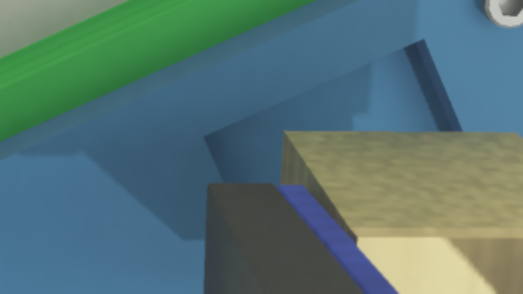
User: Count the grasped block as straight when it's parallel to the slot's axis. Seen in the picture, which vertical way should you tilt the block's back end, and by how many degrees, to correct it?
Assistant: Up, 5°
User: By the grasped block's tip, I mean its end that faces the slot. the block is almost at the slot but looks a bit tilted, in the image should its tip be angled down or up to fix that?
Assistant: its tip should be angled down.
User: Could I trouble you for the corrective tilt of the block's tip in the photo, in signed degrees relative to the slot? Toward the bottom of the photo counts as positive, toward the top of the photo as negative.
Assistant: +5°
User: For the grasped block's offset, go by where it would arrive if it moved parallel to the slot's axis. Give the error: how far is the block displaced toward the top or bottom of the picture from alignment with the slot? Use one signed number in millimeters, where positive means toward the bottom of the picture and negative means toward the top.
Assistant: +1.1 mm
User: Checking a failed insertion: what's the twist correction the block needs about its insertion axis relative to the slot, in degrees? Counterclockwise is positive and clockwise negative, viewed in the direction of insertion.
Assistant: 25°
